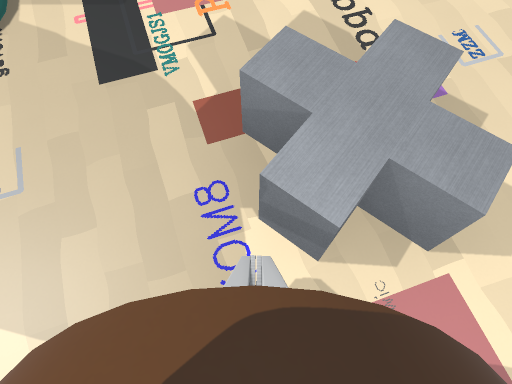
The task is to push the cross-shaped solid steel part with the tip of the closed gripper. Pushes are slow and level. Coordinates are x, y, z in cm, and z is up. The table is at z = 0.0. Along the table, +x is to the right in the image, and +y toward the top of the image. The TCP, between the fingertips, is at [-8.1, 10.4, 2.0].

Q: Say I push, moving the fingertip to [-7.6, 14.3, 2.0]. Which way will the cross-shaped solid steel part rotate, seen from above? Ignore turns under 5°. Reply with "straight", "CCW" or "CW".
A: CW

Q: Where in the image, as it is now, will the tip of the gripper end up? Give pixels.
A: [270, 148]

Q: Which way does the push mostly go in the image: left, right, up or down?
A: up

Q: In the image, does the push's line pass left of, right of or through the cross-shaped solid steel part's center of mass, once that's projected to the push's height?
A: Left of it

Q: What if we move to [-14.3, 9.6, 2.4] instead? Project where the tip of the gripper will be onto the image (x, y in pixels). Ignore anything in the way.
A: [19, 290]
